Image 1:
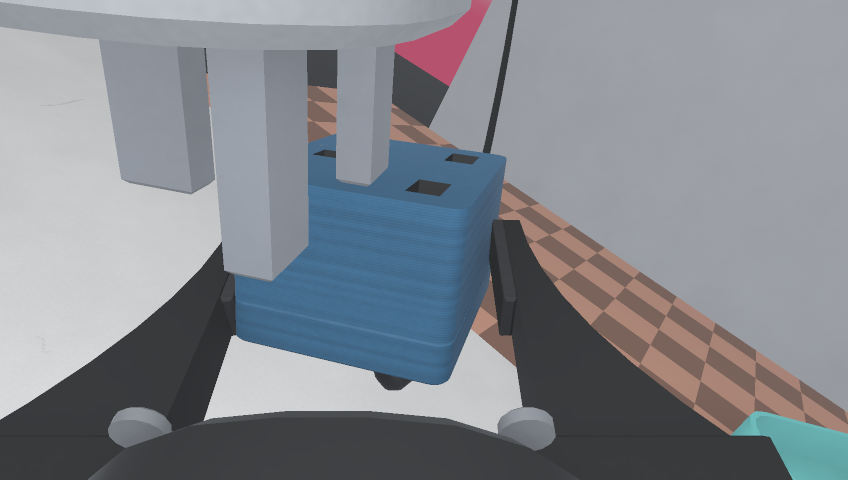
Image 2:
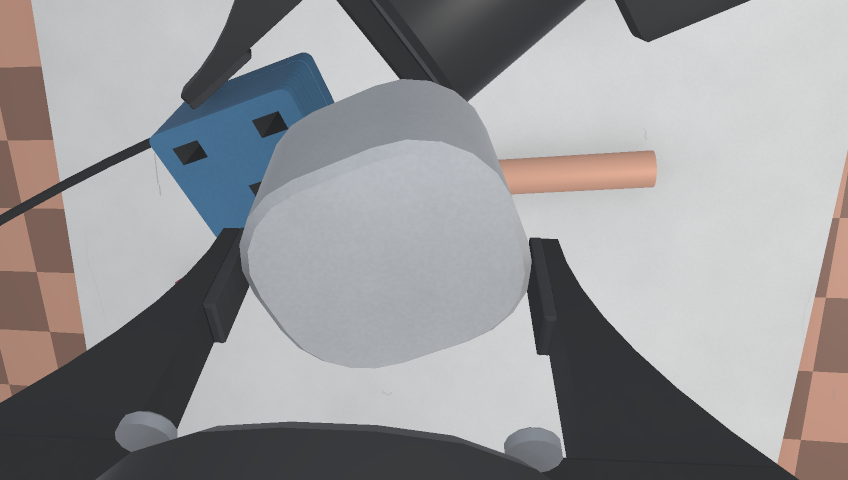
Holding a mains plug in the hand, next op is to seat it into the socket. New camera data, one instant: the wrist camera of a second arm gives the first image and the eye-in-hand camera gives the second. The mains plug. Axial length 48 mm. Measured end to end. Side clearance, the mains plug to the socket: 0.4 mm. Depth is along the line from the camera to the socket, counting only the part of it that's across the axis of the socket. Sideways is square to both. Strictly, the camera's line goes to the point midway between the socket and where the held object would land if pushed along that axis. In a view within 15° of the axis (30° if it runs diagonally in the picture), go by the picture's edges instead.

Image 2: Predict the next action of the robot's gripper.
Tilt the mains plug's back end 4° left and 5° to the far side, pivoting on its tip. Move the mains plug 28.0 mm left and 21.7 mm to the far side. Then push it straight in.
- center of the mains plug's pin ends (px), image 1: [235, 196]
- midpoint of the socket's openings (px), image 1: [388, 162]
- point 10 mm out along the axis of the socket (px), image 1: [393, 97]
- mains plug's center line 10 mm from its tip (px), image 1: [228, 95]
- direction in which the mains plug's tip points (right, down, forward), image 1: [-0.08, 0.89, 0.44]
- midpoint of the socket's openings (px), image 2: [250, 172]
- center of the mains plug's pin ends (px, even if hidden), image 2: [388, 149]
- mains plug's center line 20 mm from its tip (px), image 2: [389, 191]
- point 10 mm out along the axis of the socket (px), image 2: [237, 194]
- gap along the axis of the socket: 2.5 mm
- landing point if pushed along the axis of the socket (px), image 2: [389, 145]
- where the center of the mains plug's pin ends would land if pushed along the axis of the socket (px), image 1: [236, 219]
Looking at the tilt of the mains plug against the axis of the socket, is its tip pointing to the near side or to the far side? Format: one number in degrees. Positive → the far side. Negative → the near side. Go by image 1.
6
